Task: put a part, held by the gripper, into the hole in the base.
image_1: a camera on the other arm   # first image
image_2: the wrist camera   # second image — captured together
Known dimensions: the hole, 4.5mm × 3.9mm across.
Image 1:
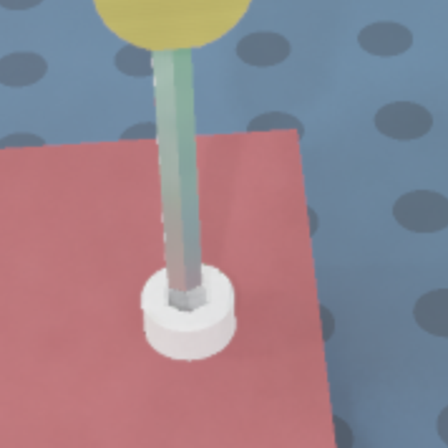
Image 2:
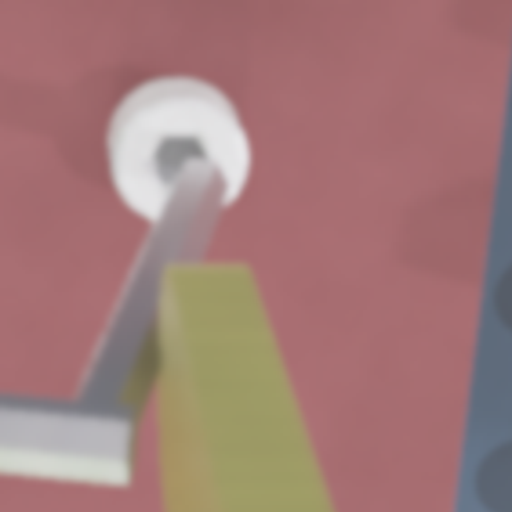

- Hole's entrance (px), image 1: (187, 293)
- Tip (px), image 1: (184, 282)
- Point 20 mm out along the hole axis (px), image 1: (176, 145)
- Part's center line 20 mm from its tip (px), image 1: (174, 100)
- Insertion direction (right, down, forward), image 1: [0.06, 0.62, 0.78]
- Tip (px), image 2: (202, 182)
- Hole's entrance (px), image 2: (180, 163)
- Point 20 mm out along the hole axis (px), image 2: (206, 274)
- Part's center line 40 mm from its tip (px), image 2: (98, 429)
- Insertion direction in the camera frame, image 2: [0.00, -0.32, 0.95]
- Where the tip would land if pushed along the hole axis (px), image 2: (198, 166)
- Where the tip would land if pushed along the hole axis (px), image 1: (186, 303)
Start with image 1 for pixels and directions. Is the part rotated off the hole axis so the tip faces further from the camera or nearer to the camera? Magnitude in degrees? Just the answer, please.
Nearer, 13°
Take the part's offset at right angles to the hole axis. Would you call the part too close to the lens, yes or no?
Yes
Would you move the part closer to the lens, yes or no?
No
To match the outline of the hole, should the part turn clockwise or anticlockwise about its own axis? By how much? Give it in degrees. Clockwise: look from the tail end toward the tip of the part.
Clockwise, 3°
